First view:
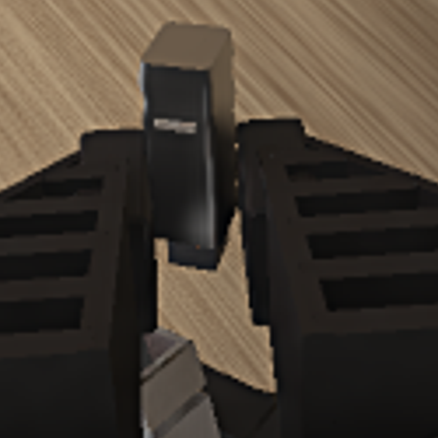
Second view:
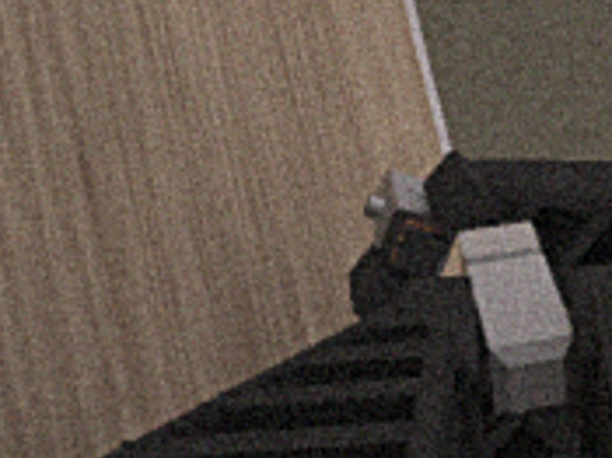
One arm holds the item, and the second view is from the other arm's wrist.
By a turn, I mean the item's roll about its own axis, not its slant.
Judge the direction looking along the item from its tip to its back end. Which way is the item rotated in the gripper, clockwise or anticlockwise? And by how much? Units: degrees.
19 degrees anticlockwise
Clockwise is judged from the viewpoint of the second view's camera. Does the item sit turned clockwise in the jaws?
No
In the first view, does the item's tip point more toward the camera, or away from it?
Away
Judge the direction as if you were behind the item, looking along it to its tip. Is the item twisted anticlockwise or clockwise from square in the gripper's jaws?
Clockwise
